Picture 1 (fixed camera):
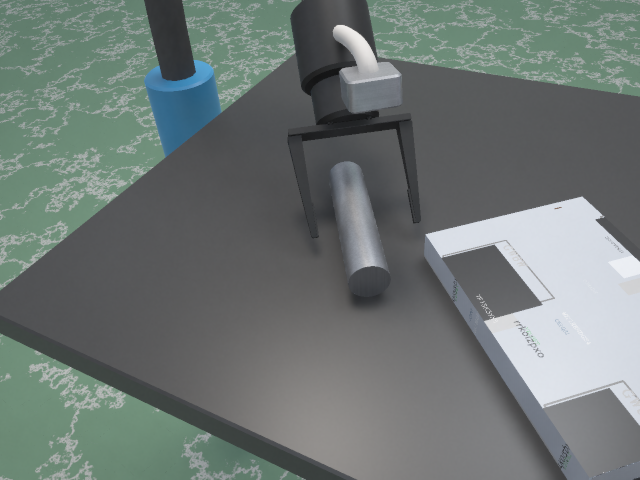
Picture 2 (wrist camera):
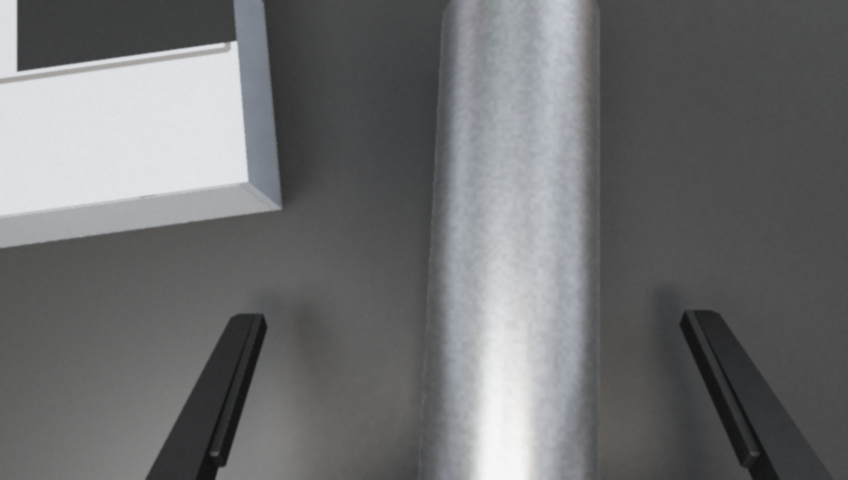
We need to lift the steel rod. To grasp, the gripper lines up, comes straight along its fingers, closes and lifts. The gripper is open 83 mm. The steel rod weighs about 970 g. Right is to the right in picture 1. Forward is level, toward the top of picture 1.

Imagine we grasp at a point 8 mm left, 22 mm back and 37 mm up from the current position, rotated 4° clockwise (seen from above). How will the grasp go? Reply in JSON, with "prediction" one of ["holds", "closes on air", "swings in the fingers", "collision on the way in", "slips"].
{"prediction": "closes on air"}
